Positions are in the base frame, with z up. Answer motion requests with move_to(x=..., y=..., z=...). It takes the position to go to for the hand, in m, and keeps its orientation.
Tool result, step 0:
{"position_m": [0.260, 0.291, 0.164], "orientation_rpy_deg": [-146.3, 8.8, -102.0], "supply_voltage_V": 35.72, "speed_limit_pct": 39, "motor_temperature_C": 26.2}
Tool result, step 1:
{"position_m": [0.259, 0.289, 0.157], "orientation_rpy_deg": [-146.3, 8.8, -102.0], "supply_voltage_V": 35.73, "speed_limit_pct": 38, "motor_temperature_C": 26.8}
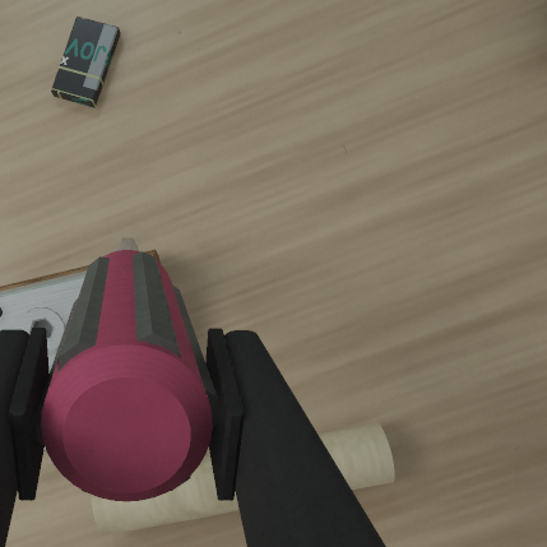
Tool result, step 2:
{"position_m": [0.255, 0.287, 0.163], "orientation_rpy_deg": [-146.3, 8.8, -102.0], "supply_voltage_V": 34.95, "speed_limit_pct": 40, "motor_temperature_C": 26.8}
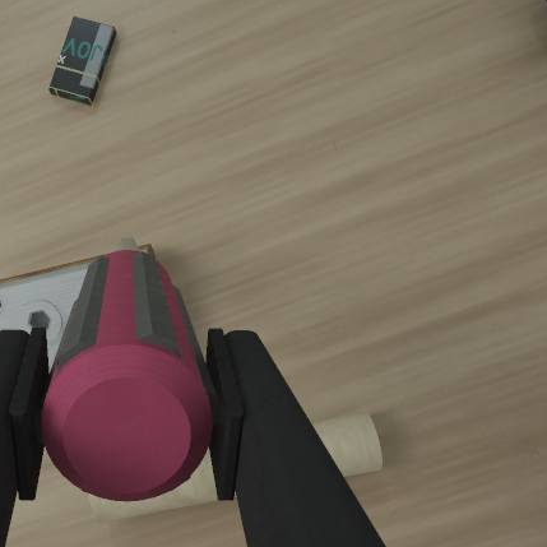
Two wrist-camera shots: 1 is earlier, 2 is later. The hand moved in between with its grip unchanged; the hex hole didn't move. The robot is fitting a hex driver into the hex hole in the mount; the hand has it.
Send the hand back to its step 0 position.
move_to(x=0.260, y=0.291, z=0.164)
